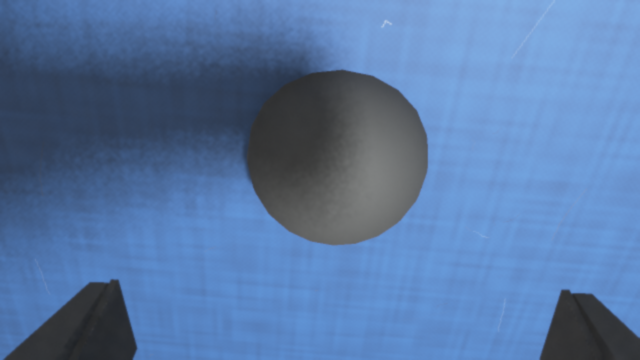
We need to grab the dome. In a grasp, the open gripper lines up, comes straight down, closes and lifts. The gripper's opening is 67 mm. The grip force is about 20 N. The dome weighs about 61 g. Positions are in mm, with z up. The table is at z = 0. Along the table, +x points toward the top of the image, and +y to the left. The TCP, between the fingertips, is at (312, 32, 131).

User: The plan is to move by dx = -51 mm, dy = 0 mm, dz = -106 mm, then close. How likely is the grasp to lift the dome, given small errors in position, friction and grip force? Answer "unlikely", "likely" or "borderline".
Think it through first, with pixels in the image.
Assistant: Open fingertips: (249, 200) and (427, 204)
Their height above the table: 24 mm
Way in: clear.
The fingers overlap it by 12 mm from their tips.
They meet a corner or a slope.
That's too steep for friction to hold.
Answer: unlikely
